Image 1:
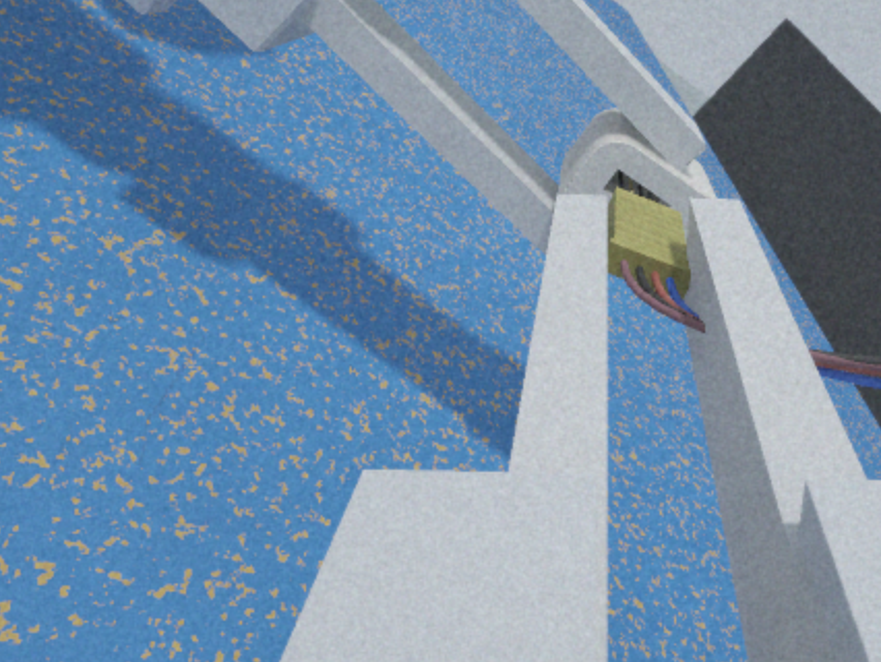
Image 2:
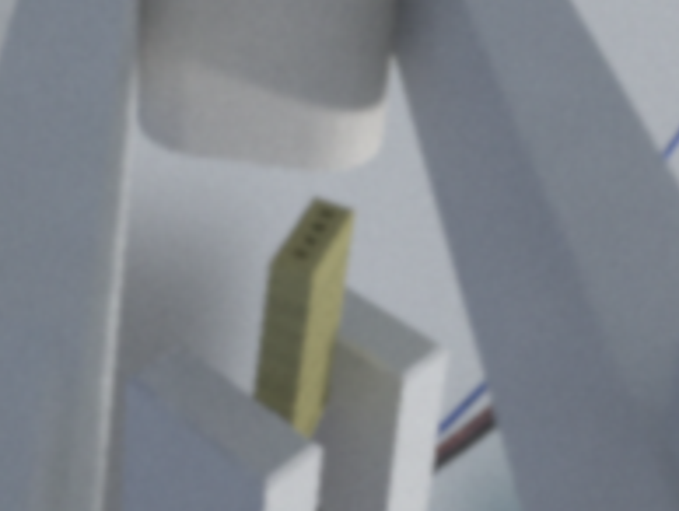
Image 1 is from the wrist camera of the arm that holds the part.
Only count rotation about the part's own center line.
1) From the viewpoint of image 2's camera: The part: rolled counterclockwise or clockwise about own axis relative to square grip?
Counterclockwise
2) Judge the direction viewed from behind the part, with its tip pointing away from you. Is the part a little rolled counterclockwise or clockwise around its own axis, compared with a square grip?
Clockwise
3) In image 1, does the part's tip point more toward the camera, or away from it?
Away
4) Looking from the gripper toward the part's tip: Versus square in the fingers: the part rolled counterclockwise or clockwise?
Clockwise
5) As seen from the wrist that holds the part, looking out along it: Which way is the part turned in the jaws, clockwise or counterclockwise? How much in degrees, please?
Clockwise, 21 degrees
